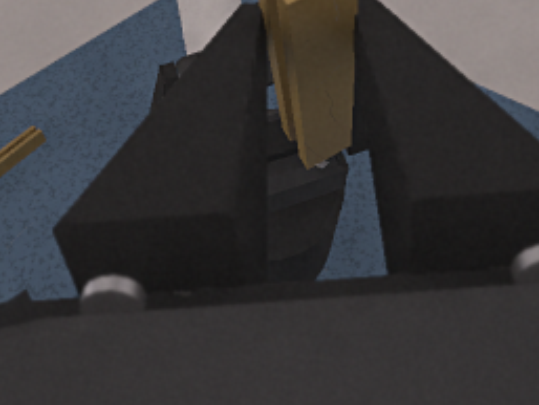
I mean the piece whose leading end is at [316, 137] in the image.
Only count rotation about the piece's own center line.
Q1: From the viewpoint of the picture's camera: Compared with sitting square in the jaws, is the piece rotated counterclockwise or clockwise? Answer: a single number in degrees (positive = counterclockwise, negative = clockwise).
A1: 26.5

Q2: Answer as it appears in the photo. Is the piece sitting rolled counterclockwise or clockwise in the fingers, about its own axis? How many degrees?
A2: Counterclockwise, 26.5°

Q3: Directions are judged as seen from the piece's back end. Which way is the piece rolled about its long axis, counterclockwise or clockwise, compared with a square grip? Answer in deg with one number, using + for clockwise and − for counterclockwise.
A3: -26.5

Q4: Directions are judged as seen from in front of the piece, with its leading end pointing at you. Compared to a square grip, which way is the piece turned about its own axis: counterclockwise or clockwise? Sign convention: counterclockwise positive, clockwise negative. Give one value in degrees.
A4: -26.5
